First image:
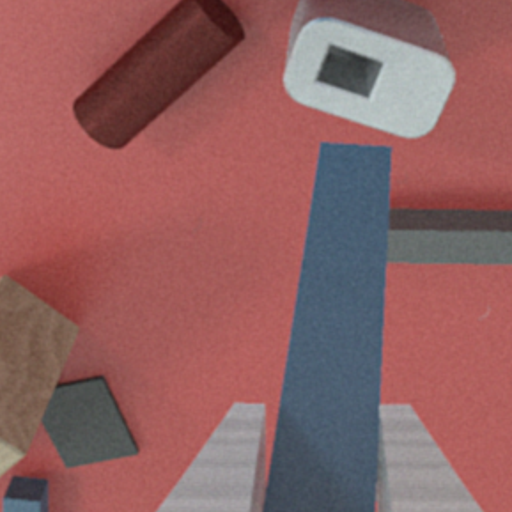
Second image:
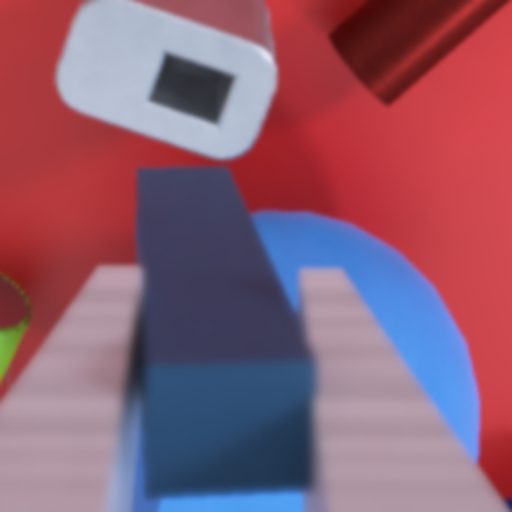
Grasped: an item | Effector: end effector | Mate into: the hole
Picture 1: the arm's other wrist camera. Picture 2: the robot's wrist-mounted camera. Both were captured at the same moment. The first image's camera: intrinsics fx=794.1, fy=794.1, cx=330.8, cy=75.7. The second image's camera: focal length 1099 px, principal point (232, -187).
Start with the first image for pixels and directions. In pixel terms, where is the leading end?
(355, 163)

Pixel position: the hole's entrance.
(350, 73)

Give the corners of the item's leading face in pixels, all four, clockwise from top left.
(320, 141), (392, 146), (389, 183), (320, 179)

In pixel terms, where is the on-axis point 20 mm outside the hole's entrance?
(352, 115)

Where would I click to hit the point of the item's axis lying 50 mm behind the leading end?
(325, 463)

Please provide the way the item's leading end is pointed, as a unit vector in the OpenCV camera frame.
[0.09, -0.59, 0.80]

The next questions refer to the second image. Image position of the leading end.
(181, 200)

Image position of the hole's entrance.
(191, 90)

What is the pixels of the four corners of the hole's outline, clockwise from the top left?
(165, 54), (235, 78), (217, 126), (148, 102)

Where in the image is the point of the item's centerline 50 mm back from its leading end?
(213, 342)

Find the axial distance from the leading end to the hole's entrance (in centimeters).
3.80 cm

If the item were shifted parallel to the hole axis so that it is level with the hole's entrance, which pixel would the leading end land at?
(191, 91)

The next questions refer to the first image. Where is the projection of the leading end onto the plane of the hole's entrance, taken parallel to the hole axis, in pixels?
(350, 72)

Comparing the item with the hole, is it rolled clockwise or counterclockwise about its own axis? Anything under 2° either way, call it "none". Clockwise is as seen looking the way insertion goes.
counterclockwise

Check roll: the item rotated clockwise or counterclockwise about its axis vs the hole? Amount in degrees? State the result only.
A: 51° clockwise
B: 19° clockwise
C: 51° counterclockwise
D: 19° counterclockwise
D

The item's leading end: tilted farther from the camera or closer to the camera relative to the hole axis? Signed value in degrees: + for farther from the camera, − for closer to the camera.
-13

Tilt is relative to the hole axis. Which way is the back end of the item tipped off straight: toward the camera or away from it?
The back end is tipped away from the camera.

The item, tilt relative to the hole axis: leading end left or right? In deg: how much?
right, 6°

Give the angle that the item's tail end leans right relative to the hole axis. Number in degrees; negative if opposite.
-6
